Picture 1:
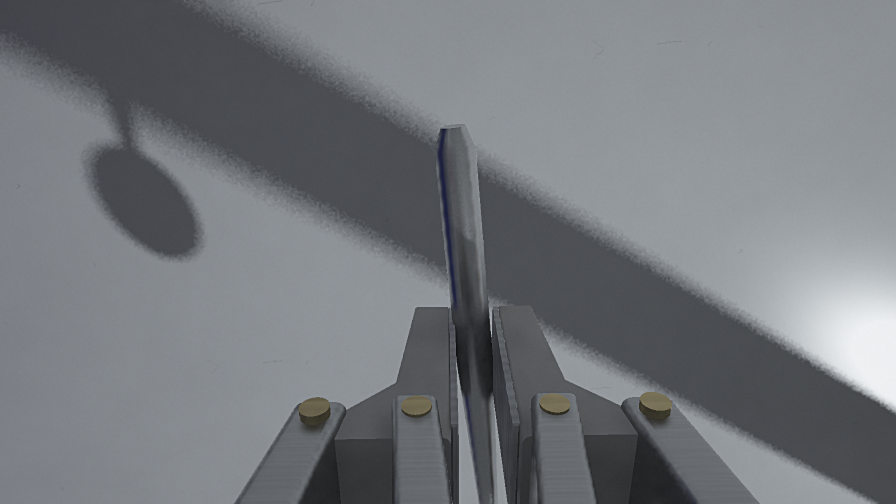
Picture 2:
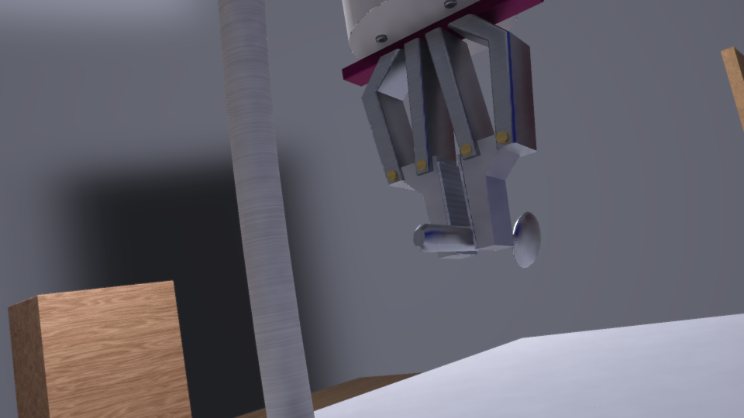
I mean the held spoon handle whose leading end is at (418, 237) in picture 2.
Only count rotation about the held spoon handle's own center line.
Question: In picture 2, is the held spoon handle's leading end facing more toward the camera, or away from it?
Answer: toward
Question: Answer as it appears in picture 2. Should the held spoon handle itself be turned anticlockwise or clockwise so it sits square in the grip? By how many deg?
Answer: anticlockwise, 17 deg
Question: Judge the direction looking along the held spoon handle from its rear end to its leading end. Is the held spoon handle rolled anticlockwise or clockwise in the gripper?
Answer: anticlockwise
